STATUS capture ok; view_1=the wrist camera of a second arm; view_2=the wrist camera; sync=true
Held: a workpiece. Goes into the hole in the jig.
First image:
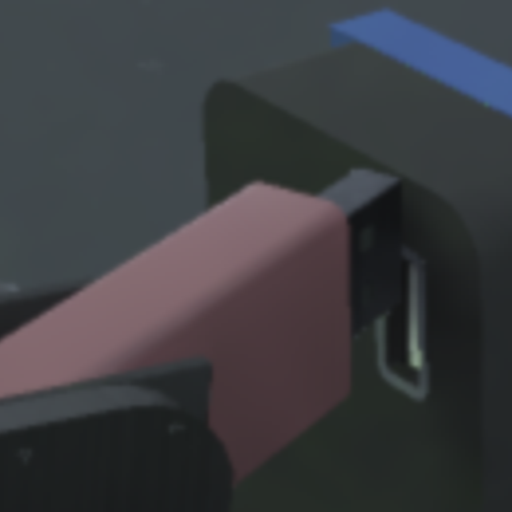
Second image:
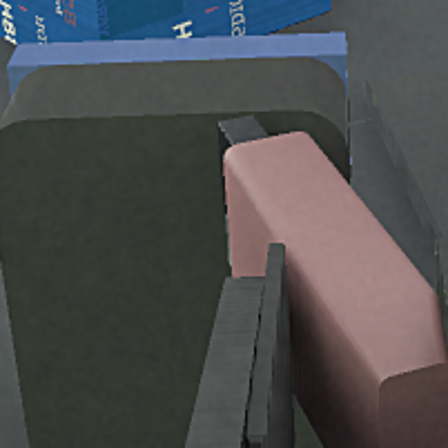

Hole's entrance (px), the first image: (401, 317)
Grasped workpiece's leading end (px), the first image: (381, 234)
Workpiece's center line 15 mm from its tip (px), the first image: (281, 304)
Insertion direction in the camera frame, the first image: [0.74, -0.25, 0.62]
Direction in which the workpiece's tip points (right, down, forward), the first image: [0.46, -0.33, 0.82]
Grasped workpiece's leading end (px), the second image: (238, 163)
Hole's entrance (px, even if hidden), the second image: (256, 218)
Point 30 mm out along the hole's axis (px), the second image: (240, 375)
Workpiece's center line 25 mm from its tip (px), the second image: (310, 271)
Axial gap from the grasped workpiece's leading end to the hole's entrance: 0.9 mm
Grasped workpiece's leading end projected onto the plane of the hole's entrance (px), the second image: (239, 160)
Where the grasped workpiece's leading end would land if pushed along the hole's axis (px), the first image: (389, 231)
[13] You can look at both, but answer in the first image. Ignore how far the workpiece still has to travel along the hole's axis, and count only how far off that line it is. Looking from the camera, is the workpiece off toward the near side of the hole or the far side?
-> Near side
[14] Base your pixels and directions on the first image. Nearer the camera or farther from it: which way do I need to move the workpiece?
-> Farther from it.
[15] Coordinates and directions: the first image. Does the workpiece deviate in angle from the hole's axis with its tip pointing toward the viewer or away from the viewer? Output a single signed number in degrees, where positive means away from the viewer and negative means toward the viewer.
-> 17
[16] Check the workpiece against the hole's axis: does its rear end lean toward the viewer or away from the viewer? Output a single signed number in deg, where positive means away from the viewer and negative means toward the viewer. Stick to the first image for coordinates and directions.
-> -17
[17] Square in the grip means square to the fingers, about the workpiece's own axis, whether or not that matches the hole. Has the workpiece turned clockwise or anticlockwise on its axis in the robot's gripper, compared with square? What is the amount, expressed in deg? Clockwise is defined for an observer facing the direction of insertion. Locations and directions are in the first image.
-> 0°
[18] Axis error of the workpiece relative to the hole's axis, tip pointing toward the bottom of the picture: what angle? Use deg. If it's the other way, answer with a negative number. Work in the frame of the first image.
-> -11
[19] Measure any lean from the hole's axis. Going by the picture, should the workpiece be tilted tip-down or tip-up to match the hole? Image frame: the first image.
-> tip-down
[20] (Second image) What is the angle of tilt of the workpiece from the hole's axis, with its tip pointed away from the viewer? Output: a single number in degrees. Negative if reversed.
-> 4
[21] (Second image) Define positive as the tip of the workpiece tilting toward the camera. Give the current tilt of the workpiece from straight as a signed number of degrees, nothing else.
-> -4
